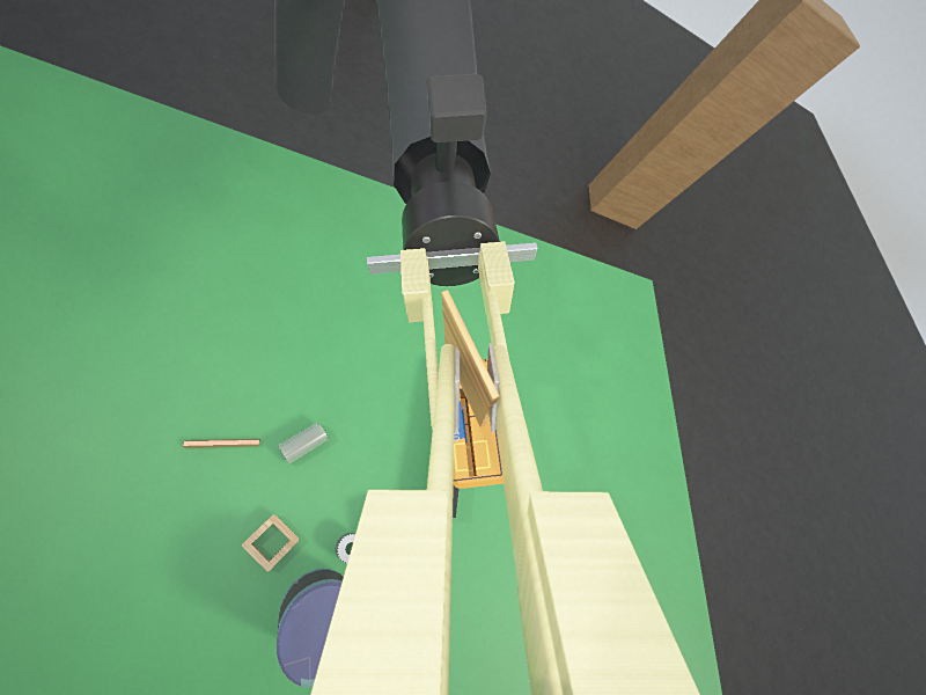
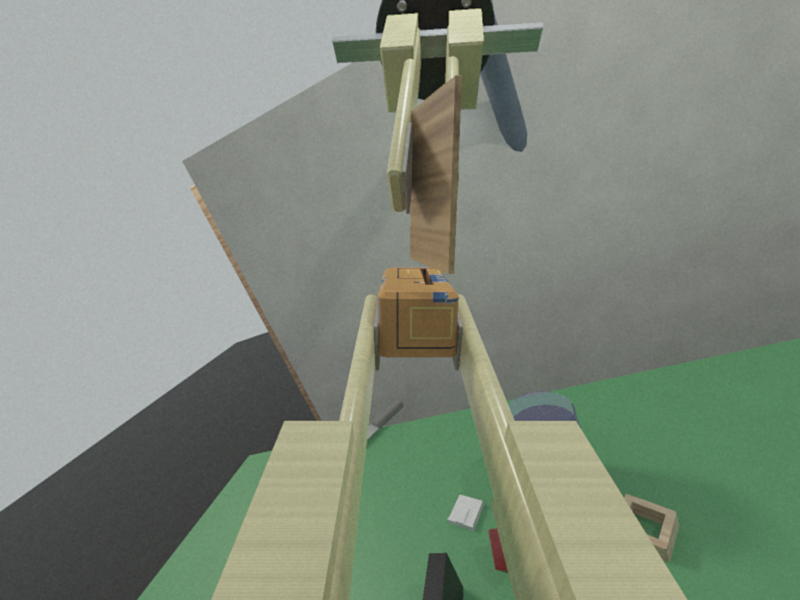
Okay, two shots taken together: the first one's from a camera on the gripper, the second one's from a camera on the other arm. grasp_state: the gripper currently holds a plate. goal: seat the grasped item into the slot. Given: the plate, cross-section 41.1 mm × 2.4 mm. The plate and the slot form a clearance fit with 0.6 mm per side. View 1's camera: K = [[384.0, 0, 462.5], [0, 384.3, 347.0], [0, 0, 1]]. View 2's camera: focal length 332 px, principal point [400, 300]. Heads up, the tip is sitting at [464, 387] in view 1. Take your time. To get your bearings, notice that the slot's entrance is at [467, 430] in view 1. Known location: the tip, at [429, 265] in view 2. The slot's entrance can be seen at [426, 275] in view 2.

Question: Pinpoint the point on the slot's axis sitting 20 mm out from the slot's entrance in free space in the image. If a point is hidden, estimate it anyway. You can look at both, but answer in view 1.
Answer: [469, 424]

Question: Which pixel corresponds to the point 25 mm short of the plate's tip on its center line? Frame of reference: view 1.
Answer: [465, 373]

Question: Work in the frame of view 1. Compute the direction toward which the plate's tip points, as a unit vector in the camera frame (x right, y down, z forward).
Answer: [-0.02, 0.34, 0.94]

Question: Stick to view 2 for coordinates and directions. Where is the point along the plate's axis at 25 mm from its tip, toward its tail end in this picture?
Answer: [430, 202]

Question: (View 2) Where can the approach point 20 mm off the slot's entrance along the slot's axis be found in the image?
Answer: [427, 233]

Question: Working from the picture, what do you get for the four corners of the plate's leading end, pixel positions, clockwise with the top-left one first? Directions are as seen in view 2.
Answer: [410, 258], [414, 258], [454, 273], [448, 274]

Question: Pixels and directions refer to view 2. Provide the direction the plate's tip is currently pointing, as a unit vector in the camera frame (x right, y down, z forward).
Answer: [0.00, 0.96, 0.26]

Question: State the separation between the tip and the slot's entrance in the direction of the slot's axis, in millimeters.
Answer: 7.9

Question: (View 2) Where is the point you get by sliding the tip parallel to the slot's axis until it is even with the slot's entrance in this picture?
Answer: [428, 284]

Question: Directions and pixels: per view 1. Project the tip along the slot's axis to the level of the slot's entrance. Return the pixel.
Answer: [464, 391]

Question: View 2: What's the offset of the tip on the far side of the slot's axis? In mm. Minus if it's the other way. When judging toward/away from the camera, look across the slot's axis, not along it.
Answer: -19.4

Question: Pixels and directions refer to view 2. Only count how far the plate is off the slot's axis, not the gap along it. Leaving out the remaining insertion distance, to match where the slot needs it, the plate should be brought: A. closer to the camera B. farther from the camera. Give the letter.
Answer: B

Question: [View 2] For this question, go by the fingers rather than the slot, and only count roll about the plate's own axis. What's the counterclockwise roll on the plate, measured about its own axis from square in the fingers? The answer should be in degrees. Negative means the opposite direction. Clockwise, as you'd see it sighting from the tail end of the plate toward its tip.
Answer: 24.7

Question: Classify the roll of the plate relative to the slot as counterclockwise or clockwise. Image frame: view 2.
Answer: Counterclockwise

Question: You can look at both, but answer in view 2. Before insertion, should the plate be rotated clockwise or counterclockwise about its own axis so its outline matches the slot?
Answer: Clockwise
